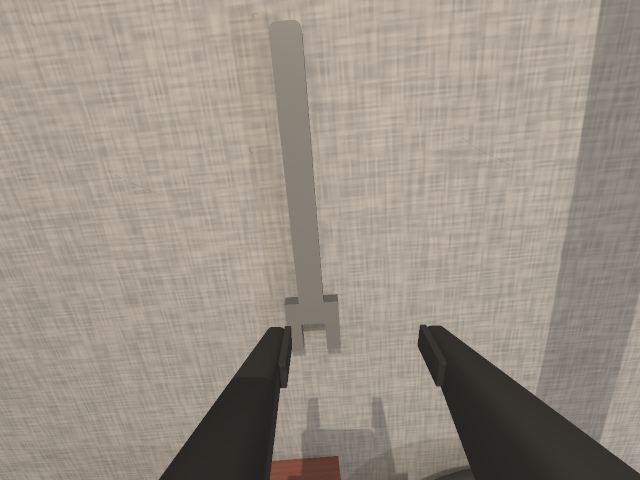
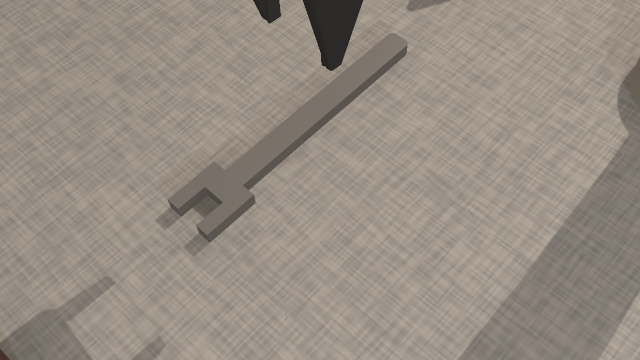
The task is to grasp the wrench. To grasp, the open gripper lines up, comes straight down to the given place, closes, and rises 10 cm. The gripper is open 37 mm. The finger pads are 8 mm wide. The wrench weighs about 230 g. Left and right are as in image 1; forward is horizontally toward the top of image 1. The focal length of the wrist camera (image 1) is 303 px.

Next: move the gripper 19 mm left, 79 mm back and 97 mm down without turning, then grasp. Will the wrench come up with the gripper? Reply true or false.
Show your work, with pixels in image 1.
Open fingertips: [279, 342] and [334, 342]
Their height above the table: 3 mm
Way in: a finger hits the wrench at [336, 343].
Answer: false
